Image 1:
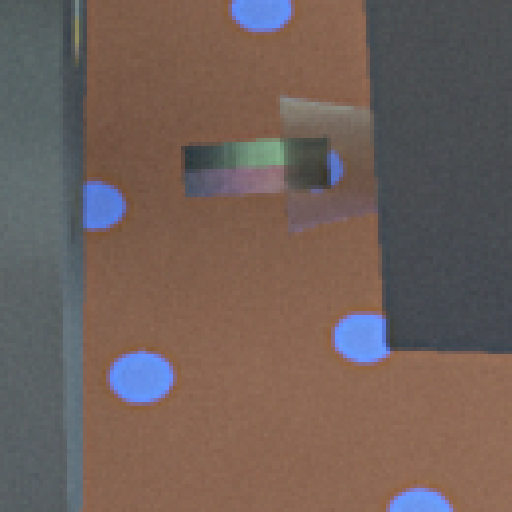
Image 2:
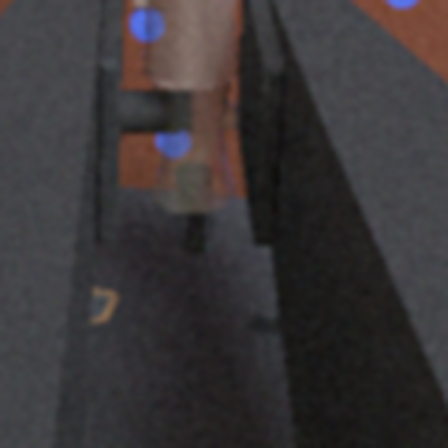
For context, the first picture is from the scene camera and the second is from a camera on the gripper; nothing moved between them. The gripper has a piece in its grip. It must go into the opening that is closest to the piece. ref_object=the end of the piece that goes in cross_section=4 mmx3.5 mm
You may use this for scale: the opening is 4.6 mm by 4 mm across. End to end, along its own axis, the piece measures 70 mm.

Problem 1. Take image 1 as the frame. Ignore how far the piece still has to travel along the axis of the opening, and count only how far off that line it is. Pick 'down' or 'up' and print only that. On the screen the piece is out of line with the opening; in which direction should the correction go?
down
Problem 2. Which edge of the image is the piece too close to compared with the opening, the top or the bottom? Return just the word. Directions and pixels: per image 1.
top
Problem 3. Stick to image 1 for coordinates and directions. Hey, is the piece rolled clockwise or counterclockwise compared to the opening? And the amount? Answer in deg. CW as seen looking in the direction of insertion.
Hard to tell from this view: probably between 12° clockwise and 19° counterclockwise. I'd look again from closer, or from another side.
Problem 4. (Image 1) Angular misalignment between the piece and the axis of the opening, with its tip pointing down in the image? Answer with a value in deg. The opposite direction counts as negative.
3
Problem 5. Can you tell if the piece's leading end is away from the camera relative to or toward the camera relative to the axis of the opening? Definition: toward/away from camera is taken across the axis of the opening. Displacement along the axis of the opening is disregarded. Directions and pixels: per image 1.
Away
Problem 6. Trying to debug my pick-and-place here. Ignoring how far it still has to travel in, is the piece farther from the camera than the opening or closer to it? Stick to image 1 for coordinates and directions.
Farther
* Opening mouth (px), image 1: [74, 239]
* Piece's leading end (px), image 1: [183, 171]
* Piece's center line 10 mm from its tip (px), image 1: [335, 162]
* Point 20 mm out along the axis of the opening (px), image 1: [385, 237]
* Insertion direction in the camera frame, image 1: [-1.00, 0.00, -0.07]
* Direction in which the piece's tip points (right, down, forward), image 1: [-1.00, 0.06, -0.04]
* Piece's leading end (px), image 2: [196, 245]
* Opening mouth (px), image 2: [267, 324]
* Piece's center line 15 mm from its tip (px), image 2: [193, 124]
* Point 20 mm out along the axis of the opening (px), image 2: [273, 159]
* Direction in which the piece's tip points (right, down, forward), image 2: [0.04, 0.92, 0.39]
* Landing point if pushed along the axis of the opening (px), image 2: [195, 301]
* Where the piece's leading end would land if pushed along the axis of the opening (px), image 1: [76, 171]
